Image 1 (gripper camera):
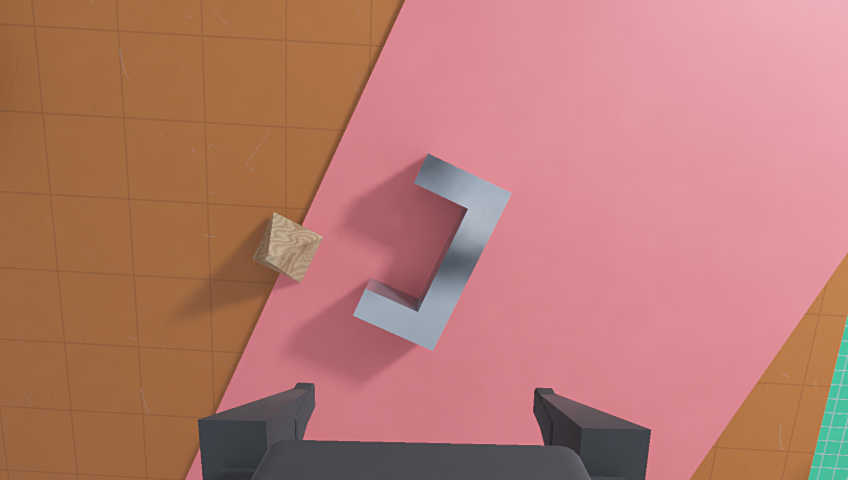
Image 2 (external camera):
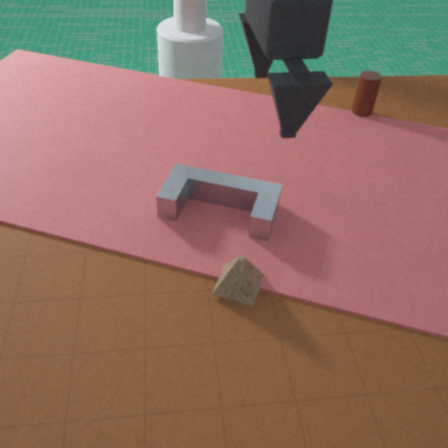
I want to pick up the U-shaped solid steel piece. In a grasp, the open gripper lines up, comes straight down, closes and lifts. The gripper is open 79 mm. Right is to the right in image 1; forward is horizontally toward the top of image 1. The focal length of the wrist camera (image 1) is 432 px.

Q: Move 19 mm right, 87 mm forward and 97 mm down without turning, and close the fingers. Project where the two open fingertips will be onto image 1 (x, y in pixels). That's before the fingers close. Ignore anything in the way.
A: (388, 156) and (532, 158)

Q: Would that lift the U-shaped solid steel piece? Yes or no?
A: No

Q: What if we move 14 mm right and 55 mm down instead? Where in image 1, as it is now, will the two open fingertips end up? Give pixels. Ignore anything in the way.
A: (372, 335) and (535, 339)

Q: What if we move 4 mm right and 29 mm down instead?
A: (342, 359) and (527, 363)
